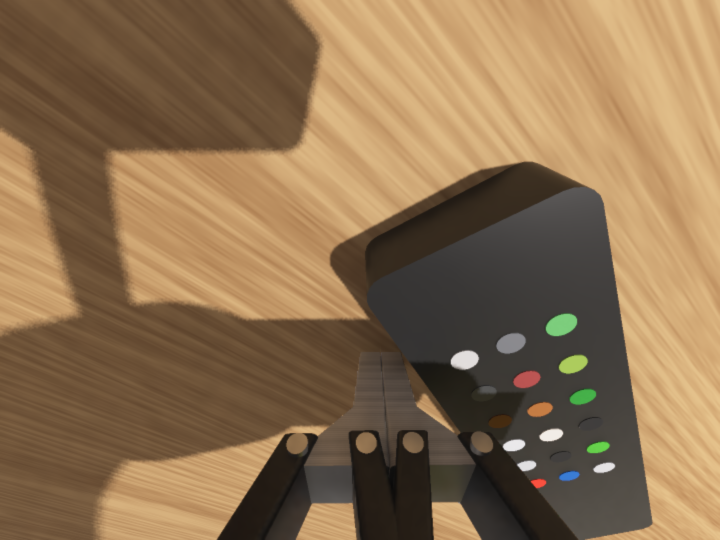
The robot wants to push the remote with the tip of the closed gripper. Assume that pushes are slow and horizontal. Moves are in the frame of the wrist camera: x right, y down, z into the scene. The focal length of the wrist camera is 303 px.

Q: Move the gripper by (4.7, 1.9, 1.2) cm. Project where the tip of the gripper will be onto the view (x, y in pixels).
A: (506, 412)

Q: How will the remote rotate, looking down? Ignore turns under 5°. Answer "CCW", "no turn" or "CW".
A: CW
